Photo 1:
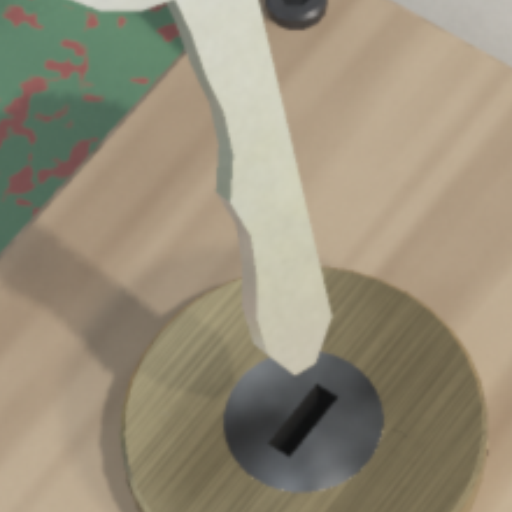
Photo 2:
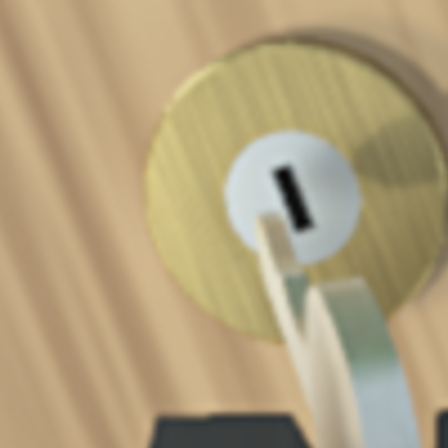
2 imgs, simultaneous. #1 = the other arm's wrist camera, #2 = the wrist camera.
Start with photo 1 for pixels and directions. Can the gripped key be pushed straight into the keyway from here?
Not yet. Swing the gripped key's tail end 7° to the right and 22° nearer to the camera, pivoting on its leading end. Turn it 16° anticlockwise, as seen from its tail end. Then slide it straight in.
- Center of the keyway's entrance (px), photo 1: (303, 420)
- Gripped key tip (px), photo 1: (298, 363)
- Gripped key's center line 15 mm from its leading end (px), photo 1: (256, 195)
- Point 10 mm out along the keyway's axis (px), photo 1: (297, 355)
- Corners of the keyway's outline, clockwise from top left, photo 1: (316, 383), (339, 397), (289, 458), (267, 444)
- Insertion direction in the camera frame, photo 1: [0.04, 0.45, 0.89]
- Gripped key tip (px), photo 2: (266, 227)
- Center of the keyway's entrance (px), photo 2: (293, 198)
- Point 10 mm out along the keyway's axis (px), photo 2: (263, 232)
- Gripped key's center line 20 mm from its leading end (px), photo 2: (304, 326)
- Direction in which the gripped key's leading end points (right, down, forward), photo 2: [-0.27, -0.21, 0.94]
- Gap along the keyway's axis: 8.9 mm
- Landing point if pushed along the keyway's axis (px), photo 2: (292, 197)
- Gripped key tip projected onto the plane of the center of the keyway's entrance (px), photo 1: (303, 421)
